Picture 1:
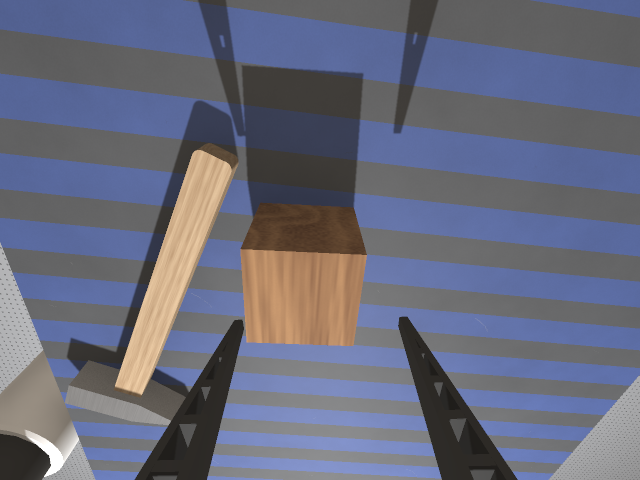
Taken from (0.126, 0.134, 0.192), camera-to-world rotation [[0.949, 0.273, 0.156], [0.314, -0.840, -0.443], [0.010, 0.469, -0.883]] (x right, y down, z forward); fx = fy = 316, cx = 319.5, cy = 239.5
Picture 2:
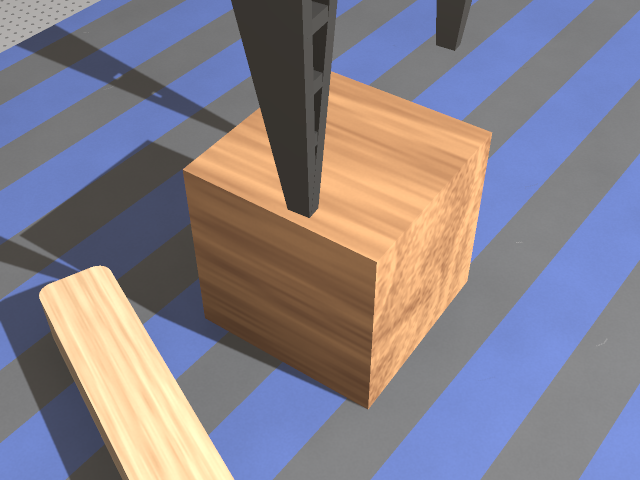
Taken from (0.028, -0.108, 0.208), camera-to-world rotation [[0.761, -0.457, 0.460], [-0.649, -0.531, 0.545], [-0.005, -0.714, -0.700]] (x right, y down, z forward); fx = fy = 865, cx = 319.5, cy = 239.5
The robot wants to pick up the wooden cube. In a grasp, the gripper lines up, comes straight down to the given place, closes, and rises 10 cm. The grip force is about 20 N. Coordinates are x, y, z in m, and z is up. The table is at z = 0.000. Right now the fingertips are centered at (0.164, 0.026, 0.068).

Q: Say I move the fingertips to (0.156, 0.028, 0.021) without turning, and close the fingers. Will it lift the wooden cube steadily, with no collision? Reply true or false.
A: true

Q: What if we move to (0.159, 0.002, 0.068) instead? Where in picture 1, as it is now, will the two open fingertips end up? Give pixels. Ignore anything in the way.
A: (226, 354) and (372, 352)

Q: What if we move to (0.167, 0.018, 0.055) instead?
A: (251, 319) and (392, 316)

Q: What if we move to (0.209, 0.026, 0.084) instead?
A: (327, 367) and (489, 364)

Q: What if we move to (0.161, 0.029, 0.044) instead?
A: (247, 289) and (386, 286)

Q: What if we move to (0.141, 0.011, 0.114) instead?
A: (155, 420) and (357, 416)

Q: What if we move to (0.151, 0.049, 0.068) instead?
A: (226, 282) and (394, 279)

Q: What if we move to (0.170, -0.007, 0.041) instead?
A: (251, 333) and (375, 331)

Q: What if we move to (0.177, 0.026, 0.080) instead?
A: (265, 347) and (429, 344)
